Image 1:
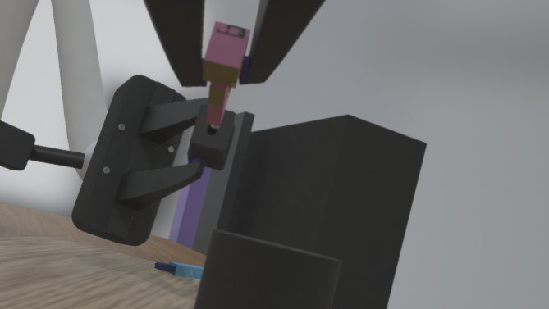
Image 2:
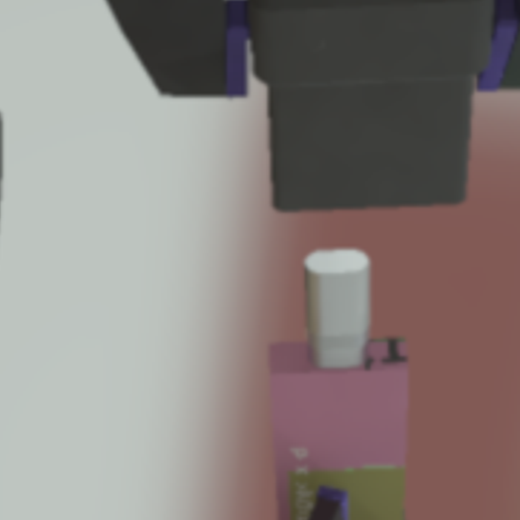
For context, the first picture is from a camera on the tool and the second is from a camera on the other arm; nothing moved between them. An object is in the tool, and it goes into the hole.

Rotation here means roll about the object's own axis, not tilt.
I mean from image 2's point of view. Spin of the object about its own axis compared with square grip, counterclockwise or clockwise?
counterclockwise

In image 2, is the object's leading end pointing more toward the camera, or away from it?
toward

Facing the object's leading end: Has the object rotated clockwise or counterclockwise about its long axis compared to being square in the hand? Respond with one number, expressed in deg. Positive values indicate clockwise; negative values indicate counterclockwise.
-19

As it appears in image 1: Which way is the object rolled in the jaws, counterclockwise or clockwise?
clockwise

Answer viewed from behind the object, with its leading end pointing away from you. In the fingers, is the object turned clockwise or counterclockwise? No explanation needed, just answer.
clockwise
